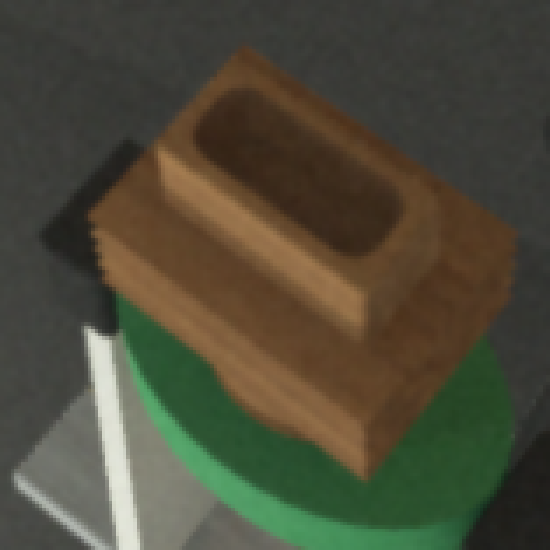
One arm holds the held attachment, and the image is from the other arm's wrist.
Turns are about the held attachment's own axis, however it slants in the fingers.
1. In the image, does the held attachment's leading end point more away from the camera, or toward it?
toward
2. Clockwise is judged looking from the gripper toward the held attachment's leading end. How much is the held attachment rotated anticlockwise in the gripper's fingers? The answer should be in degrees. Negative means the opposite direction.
+1
